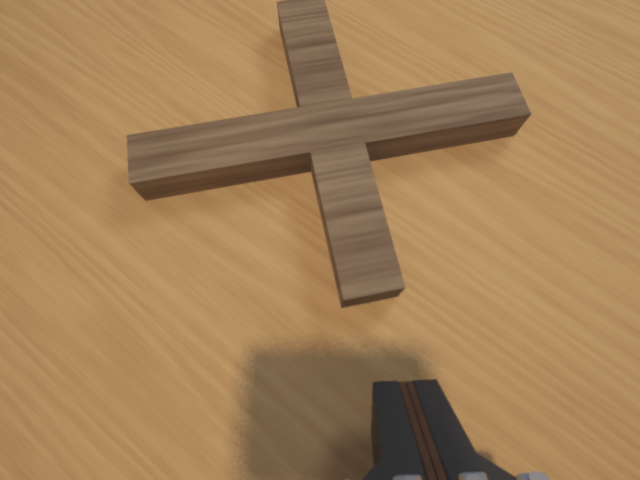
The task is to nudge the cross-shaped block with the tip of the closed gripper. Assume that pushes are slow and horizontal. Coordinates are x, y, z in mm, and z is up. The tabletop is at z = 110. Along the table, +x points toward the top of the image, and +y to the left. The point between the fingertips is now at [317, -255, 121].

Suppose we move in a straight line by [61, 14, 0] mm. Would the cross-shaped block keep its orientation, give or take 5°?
Yes.
